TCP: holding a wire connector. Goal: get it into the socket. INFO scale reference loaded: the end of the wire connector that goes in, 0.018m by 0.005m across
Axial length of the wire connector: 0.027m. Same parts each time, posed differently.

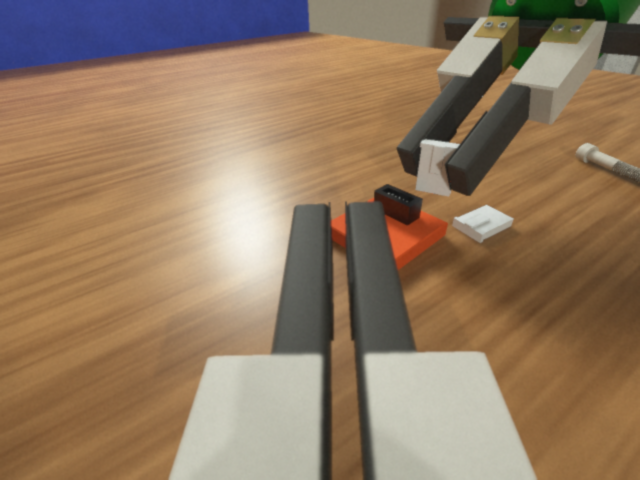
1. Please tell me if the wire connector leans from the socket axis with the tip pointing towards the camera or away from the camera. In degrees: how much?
0°
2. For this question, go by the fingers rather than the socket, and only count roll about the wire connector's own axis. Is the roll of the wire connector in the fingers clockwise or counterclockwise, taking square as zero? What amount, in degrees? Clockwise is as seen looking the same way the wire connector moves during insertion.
Counterclockwise, 20°
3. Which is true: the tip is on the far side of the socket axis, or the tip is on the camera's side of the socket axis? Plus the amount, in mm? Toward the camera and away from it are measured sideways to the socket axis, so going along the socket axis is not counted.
Far side, 6 mm
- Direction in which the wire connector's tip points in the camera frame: [0.04, 0.80, 0.61]

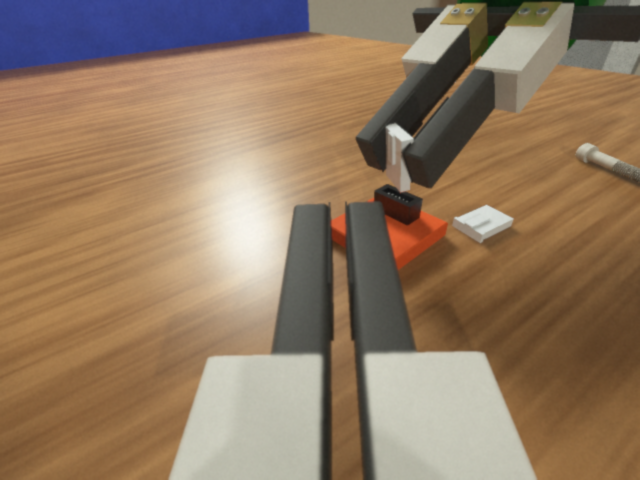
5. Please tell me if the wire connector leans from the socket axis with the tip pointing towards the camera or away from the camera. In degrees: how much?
Away, 4°
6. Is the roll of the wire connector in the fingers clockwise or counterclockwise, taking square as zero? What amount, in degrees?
Clockwise, 28°
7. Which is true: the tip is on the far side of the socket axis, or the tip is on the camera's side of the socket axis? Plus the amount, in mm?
Camera's side, 9 mm
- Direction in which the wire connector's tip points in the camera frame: [0.13, 0.76, 0.64]

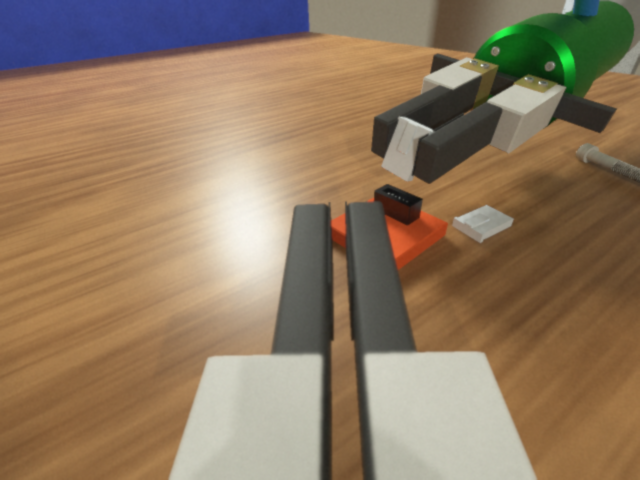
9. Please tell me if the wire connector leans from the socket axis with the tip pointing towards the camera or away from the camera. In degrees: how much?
Towards, 9°
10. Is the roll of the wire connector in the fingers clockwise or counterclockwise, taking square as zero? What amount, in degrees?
0°
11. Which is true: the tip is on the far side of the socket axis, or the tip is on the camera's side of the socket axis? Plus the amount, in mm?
Far side, 2 mm
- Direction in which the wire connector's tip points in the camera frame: [-0.27, 0.82, 0.51]

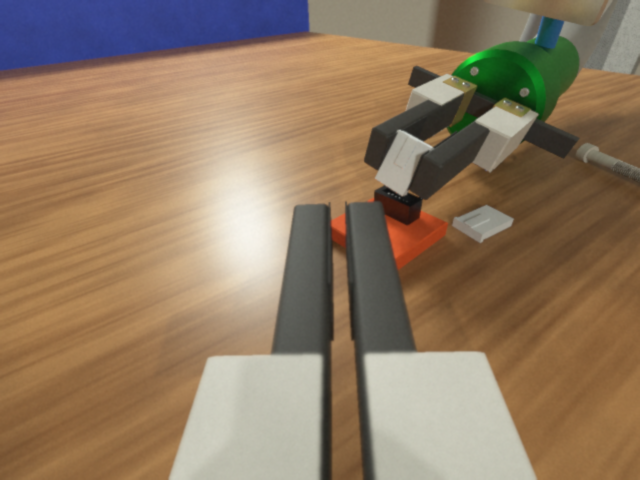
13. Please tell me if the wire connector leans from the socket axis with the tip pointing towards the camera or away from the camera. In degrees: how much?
Towards, 13°
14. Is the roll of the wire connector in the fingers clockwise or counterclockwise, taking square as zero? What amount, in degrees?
0°
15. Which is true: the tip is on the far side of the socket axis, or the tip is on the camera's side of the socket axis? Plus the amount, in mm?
Camera's side, 5 mm
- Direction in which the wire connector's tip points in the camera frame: [-0.38, 0.80, 0.46]

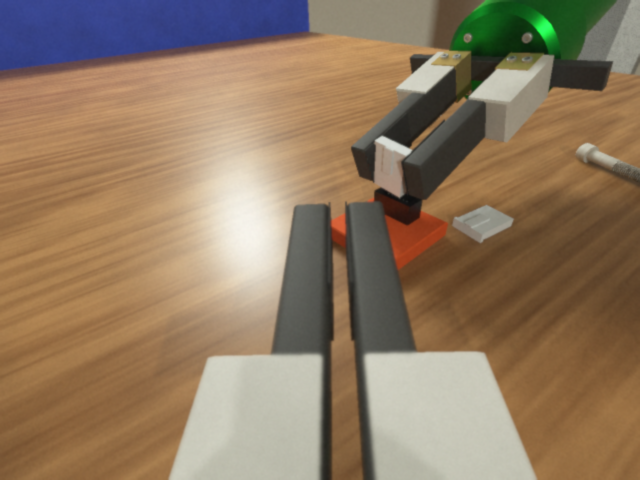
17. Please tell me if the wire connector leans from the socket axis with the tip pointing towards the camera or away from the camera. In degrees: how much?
Away, 12°
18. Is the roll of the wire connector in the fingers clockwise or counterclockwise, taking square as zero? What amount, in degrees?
Clockwise, 1°
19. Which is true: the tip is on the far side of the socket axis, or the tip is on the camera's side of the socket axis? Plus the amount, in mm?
Far side, 1 mm
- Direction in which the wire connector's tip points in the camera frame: [0.08, 0.66, 0.75]

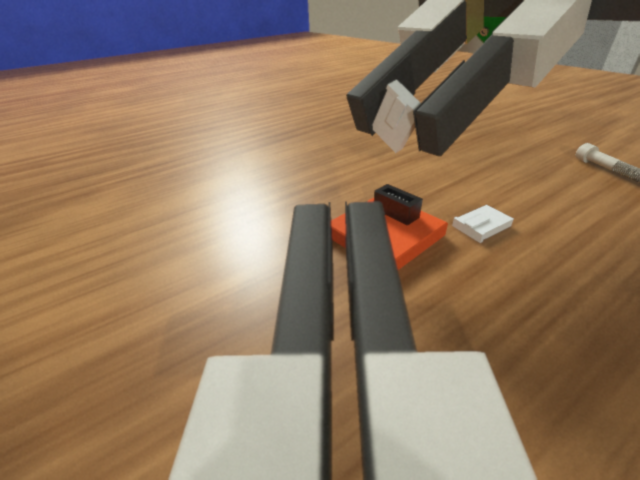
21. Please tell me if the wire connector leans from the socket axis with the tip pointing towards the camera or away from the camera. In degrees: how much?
Away, 28°
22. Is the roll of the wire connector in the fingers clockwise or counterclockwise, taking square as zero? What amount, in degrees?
Clockwise, 3°
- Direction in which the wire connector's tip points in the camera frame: [-0.15, 0.37, 0.92]

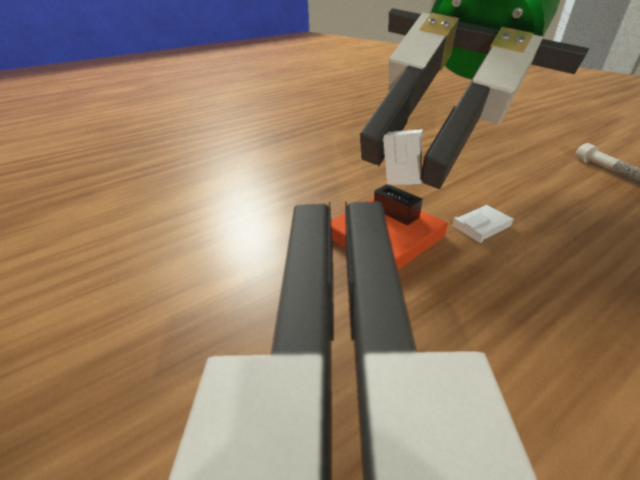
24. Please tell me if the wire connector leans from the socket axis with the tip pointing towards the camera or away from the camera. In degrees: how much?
Towards, 6°
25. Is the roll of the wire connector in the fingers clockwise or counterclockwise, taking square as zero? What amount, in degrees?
Counterclockwise, 8°
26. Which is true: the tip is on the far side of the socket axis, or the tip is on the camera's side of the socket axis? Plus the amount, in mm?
Far side, 2 mm
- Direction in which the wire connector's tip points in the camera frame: [0.17, 0.86, 0.48]

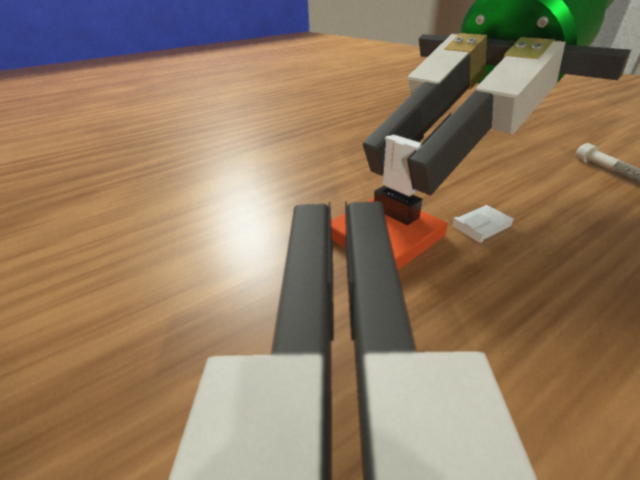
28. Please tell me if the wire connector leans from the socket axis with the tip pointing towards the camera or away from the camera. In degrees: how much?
0°
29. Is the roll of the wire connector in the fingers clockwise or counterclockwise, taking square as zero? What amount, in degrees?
0°
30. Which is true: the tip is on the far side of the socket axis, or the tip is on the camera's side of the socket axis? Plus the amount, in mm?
0 mm
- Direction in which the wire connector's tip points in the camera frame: [0.04, 0.80, 0.61]
